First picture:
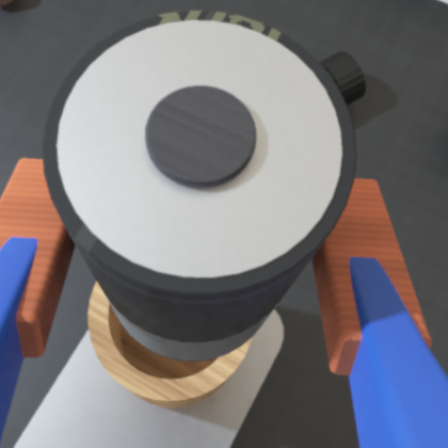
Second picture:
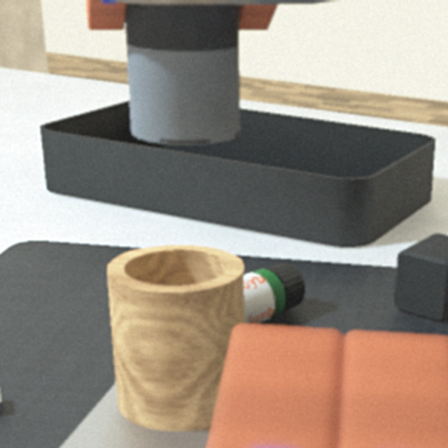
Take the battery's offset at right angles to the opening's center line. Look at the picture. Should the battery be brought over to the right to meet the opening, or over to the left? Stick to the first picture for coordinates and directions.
left

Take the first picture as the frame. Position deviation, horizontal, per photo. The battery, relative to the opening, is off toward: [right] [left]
Right
